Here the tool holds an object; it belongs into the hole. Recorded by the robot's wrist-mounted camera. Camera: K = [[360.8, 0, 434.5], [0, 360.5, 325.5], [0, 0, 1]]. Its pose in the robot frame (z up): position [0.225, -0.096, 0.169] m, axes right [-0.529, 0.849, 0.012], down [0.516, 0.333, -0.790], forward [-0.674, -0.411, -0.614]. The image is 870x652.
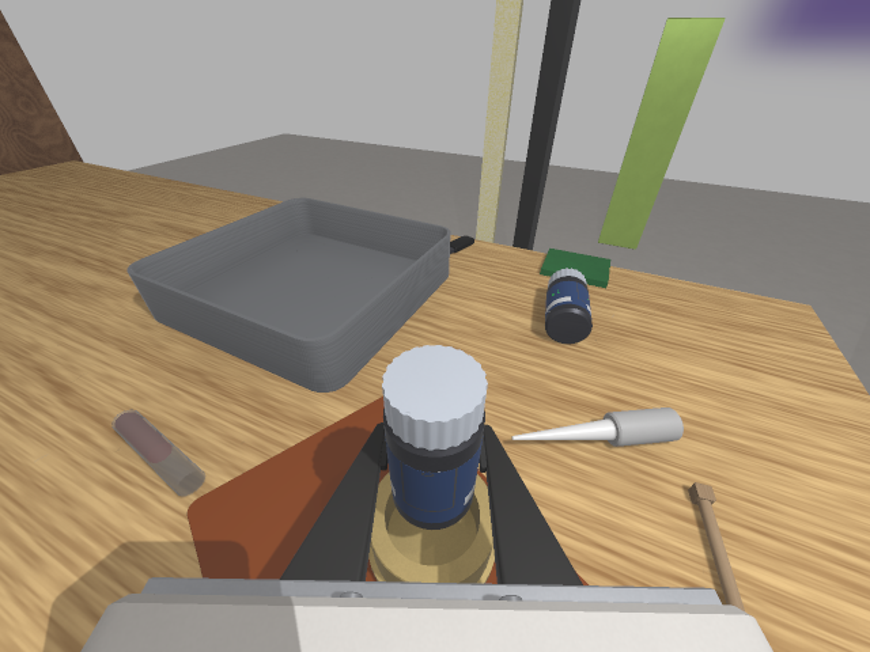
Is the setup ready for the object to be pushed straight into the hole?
No. Move the object 4 mm towards the camera. Then guide it straight in.

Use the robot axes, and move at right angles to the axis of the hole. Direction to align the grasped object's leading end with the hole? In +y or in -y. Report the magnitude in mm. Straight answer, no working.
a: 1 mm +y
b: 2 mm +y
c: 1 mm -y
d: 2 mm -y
b

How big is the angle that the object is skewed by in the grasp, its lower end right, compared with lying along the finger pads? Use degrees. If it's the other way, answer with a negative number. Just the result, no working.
0

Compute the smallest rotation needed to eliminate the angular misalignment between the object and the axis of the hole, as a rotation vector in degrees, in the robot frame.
[0, 0, 0]

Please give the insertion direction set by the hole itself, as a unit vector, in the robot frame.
[0.00, 0.00, -1.00]

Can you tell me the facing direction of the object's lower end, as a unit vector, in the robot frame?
[0.00, 0.00, -1.00]
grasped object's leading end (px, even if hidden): [432, 489]
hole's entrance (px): [432, 511]
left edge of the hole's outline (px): [385, 510]
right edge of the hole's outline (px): [479, 512]
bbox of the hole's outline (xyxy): [384, 467, 479, 565]
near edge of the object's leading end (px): [432, 526]
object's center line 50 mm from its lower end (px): [434, 404]
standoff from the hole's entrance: 9 mm
